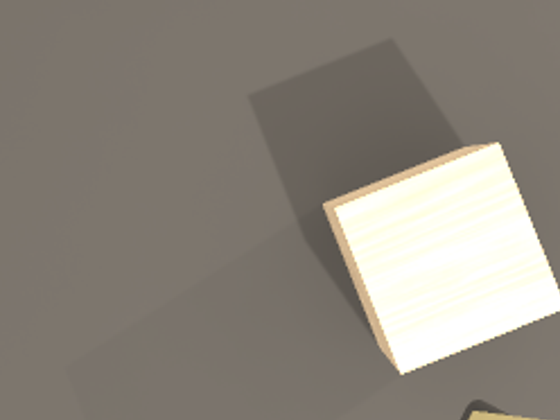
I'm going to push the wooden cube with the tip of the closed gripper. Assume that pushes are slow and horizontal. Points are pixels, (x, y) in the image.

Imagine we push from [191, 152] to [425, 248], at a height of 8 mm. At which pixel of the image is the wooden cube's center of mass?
[435, 252]

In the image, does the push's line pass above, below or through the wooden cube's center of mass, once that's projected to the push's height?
Through it

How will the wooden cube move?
It slides along with almost no turn.
